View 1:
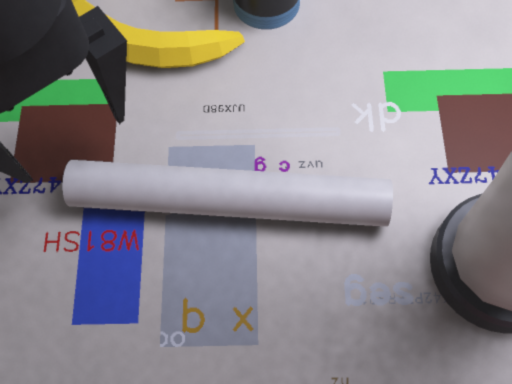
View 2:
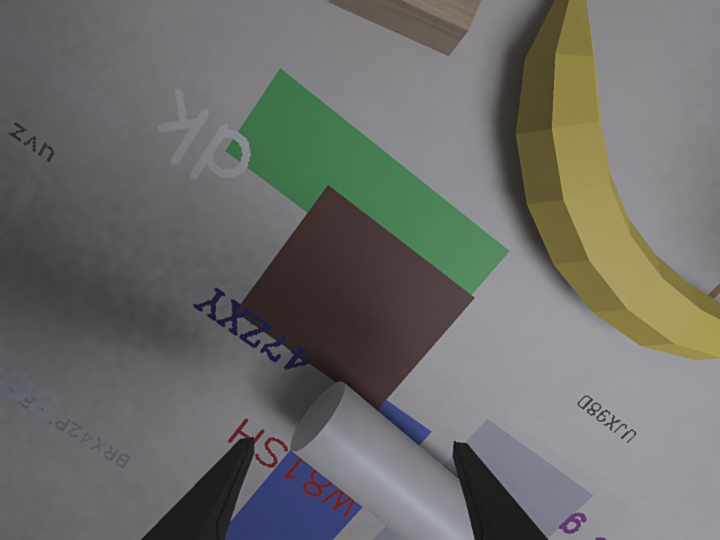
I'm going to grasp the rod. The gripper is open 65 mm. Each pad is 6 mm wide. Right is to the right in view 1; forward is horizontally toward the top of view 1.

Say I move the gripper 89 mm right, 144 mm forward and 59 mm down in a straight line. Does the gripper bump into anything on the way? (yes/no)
yes
